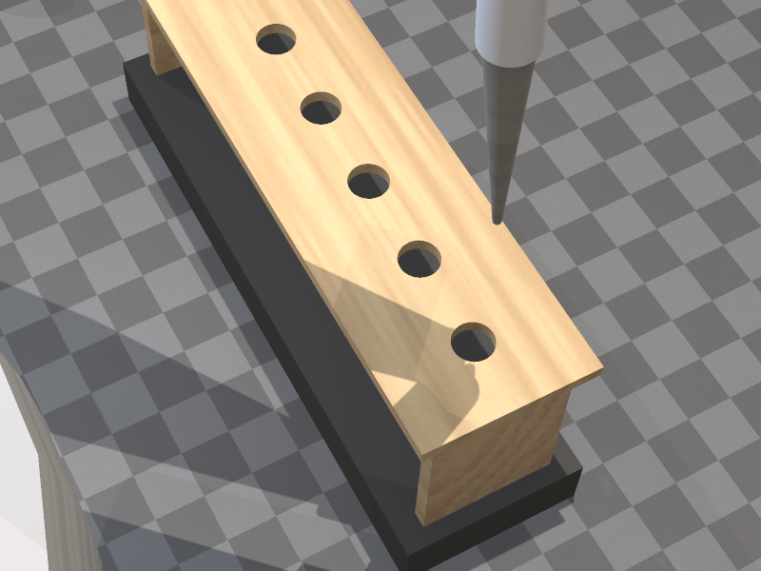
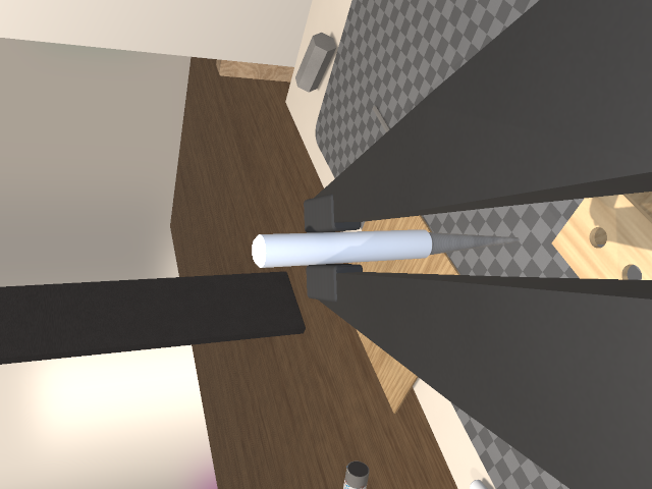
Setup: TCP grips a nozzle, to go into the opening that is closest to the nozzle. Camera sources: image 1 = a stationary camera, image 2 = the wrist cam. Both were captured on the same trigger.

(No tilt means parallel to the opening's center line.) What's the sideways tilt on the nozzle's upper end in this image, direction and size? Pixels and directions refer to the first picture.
Left, 3°
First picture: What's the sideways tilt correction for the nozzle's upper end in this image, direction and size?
Right, 3°
